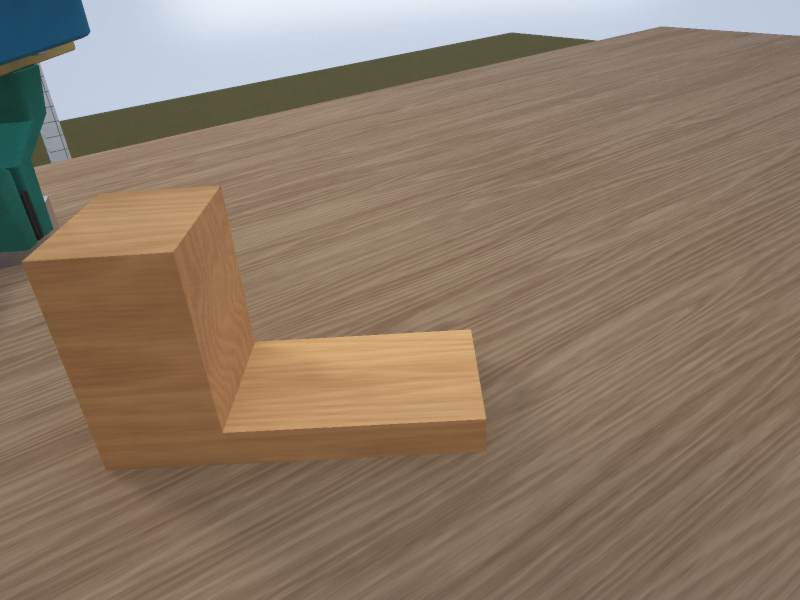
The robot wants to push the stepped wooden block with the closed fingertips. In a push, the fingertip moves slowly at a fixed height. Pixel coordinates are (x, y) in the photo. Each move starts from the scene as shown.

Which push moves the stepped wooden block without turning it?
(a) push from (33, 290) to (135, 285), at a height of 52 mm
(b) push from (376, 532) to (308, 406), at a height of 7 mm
(a)
